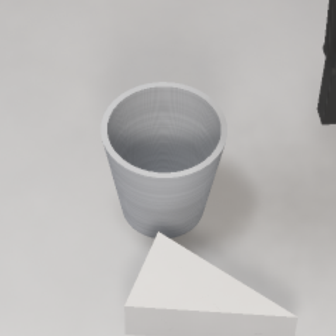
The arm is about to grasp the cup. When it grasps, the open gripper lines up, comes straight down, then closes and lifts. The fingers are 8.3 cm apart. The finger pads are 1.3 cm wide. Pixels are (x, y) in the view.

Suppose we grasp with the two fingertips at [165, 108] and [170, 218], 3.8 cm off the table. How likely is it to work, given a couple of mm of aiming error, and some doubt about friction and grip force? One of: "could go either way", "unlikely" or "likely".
likely
